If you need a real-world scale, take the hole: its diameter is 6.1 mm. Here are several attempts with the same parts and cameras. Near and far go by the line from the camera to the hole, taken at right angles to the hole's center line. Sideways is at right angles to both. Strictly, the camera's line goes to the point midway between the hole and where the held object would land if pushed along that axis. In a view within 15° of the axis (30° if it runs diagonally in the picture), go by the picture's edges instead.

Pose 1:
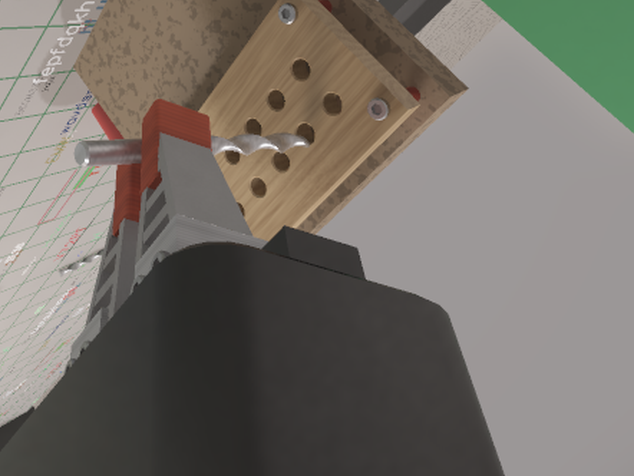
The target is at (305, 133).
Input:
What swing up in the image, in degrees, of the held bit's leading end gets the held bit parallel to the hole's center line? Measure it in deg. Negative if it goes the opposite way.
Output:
12
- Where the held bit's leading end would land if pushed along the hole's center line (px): (307, 139)

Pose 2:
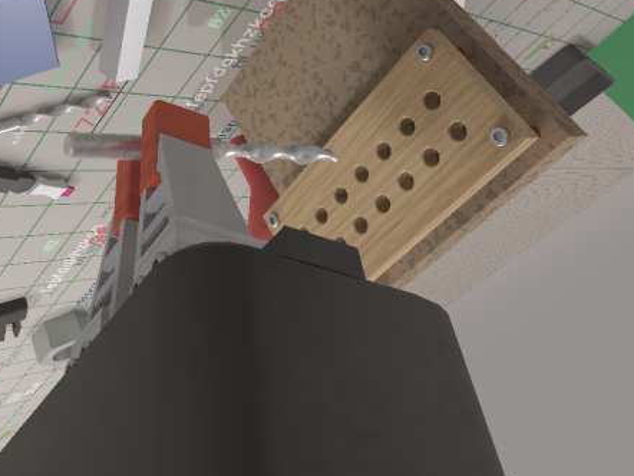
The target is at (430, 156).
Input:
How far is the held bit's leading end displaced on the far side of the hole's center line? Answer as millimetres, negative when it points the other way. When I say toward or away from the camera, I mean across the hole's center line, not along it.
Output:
-9.5
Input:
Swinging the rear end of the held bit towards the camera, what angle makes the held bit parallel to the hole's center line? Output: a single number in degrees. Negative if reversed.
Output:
6
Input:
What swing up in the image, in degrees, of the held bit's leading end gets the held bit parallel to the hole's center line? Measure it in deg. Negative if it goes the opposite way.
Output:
5
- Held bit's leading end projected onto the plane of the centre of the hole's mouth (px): (454, 145)

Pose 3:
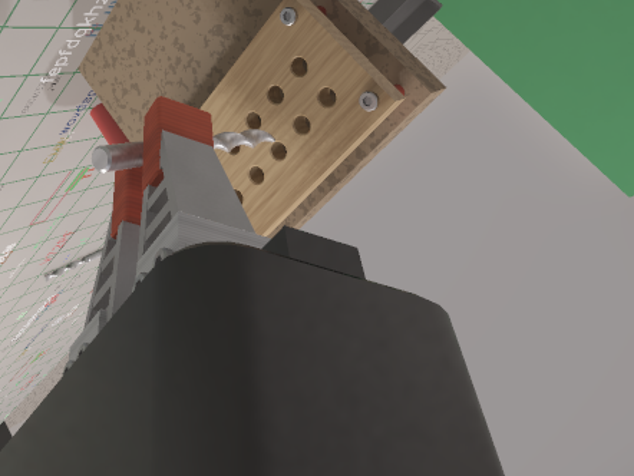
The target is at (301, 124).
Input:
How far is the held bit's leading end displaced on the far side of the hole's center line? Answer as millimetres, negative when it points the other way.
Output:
-0.1
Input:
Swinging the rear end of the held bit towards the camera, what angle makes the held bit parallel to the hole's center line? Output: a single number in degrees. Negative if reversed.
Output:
-9
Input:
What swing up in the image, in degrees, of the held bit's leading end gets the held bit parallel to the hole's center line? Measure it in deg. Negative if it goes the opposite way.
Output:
5
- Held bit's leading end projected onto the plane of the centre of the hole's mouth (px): (301, 125)

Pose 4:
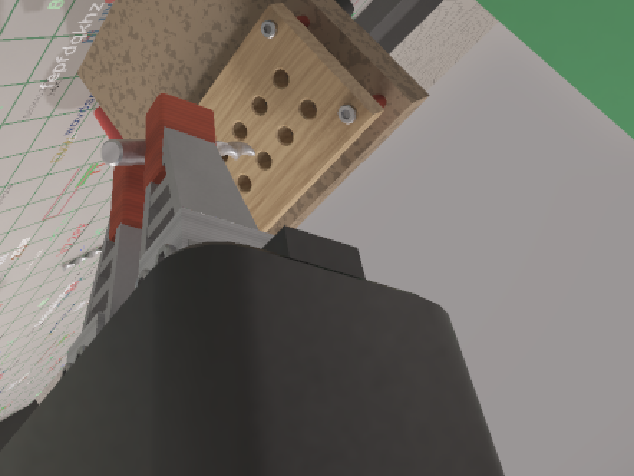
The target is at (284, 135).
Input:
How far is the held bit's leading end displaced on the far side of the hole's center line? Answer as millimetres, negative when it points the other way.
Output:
0.1
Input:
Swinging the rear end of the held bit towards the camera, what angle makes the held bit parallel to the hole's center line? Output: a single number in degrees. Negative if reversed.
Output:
-21
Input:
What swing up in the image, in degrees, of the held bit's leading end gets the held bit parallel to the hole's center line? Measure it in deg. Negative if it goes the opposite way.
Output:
7
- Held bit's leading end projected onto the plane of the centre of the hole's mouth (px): (284, 135)

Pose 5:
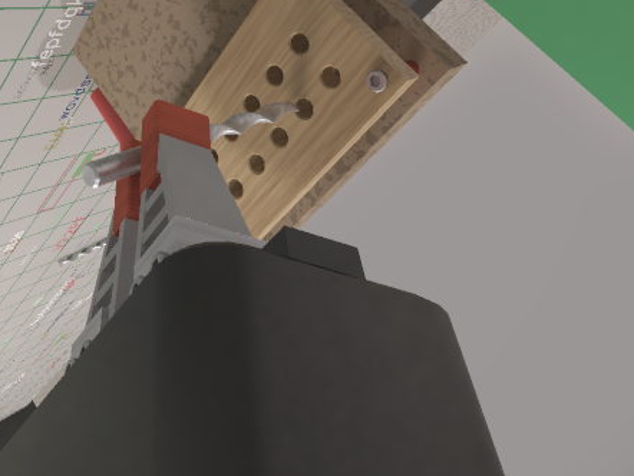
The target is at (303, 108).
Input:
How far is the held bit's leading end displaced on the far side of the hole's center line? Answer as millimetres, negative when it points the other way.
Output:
2.9
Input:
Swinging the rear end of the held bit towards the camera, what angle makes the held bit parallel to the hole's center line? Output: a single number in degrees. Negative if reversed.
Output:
0
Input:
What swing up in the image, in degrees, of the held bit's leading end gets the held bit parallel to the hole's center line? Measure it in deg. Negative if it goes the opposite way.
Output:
0
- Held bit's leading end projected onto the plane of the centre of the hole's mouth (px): (293, 105)
